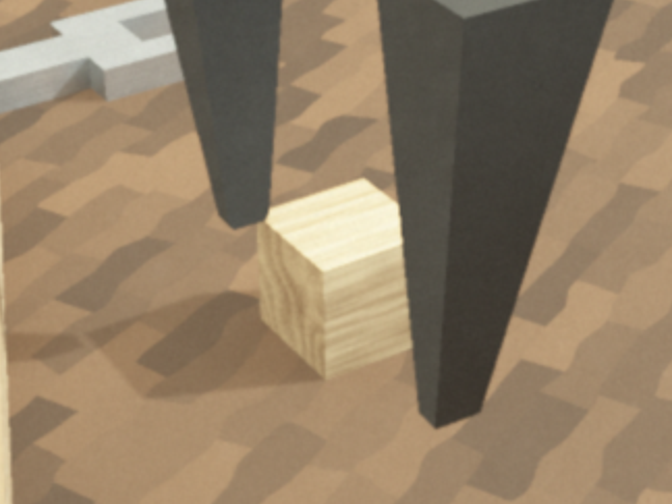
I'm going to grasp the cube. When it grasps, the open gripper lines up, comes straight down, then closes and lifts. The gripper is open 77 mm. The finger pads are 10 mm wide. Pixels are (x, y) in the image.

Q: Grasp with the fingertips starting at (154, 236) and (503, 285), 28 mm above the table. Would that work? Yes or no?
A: No
